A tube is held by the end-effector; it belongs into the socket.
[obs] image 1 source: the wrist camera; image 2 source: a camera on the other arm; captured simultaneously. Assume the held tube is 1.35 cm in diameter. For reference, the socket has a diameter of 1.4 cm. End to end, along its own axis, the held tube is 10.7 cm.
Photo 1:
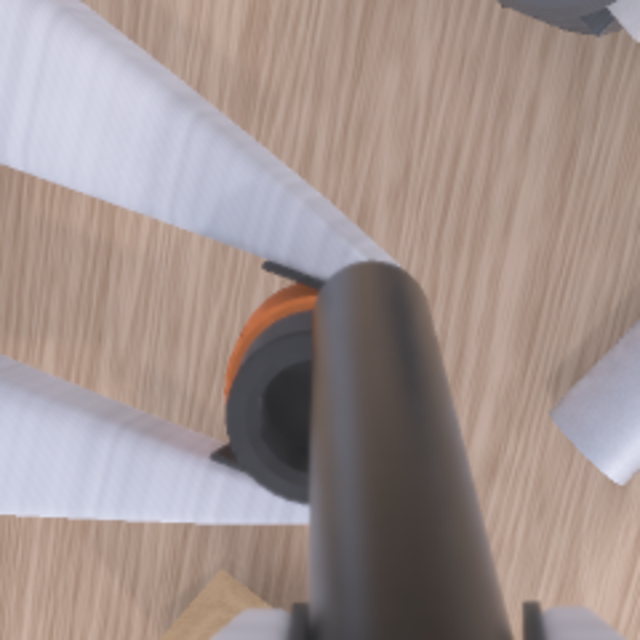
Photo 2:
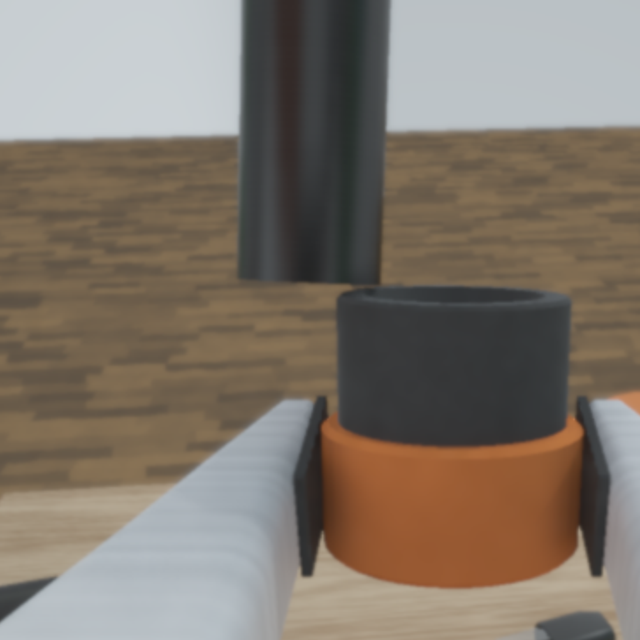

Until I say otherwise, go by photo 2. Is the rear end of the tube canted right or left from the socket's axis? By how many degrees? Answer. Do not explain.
Right, 2.4 deg

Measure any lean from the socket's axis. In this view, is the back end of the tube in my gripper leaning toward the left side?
No

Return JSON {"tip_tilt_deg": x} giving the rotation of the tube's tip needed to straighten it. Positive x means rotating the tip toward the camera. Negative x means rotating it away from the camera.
{"tip_tilt_deg": -3.9}

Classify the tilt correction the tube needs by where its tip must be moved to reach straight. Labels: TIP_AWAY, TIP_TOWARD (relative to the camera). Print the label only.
TIP_AWAY

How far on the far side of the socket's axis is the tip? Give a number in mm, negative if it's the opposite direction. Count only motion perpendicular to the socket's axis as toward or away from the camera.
+4

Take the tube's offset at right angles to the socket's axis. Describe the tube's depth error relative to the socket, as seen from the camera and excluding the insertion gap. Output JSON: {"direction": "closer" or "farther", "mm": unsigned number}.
{"direction": "farther", "mm": 4}

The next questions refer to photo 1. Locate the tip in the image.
[371, 319]

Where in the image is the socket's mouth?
[315, 421]

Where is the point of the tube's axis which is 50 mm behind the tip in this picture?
[390, 481]

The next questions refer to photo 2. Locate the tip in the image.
[309, 282]

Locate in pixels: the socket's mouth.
[454, 294]

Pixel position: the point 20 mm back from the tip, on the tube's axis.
[315, 61]

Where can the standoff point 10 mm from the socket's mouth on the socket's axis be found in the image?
[455, 181]

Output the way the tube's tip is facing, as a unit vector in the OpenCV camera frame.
[-0.05, 0.99, 0.15]

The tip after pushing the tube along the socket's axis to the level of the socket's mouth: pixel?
[309, 289]

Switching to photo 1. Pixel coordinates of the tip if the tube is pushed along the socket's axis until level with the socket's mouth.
[371, 318]
